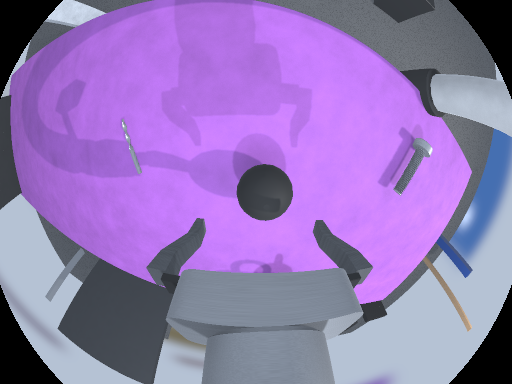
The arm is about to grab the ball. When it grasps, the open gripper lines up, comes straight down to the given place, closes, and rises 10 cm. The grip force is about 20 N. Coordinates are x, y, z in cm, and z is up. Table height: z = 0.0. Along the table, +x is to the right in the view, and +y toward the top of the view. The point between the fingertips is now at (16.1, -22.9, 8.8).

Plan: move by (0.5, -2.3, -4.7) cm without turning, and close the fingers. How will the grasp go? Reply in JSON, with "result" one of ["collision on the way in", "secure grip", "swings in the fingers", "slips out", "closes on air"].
{"result": "slips out"}

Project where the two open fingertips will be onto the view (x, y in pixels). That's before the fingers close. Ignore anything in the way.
(221, 216) and (303, 217)

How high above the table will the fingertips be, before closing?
4.0 cm
